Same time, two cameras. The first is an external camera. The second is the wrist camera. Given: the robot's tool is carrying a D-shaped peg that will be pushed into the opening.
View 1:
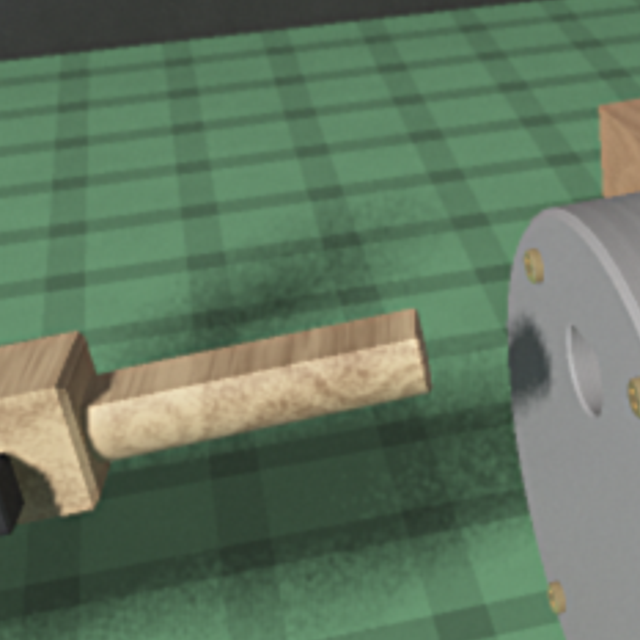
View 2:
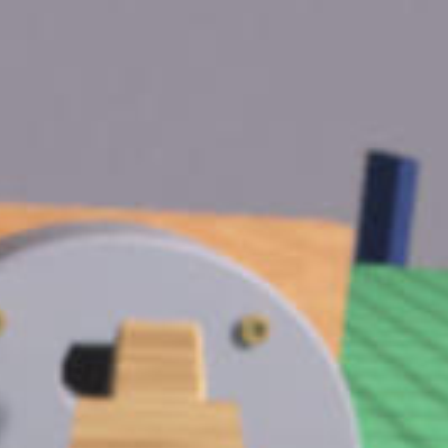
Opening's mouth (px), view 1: (583, 367)
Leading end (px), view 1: (423, 346)
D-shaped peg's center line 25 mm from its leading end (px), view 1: (244, 384)
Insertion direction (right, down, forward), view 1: [0.91, -0.18, 0.36]
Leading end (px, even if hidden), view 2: (158, 343)
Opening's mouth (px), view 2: (104, 372)
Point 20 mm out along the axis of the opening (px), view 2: (127, 403)
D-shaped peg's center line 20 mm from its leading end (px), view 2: (157, 391)
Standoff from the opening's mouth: 0.025 m
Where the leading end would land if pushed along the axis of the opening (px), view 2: (125, 311)
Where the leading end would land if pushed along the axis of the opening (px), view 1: (587, 311)

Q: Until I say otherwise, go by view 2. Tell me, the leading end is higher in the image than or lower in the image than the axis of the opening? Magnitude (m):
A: 0.010 m higher

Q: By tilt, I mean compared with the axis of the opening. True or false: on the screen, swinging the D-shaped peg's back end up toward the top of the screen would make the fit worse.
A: False

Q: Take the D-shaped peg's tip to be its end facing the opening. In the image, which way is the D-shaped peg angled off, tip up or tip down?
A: Tip up

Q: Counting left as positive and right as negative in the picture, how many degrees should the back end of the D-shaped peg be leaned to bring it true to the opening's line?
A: -13°

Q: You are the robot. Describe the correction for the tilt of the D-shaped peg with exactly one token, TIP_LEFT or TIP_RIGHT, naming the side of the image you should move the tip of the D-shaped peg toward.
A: TIP_LEFT

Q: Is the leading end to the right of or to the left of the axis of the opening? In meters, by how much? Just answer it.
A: 0.004 m right

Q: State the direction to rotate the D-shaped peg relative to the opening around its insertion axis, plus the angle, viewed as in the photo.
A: clockwise, 4°

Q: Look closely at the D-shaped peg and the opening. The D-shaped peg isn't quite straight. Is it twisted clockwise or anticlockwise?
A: anticlockwise
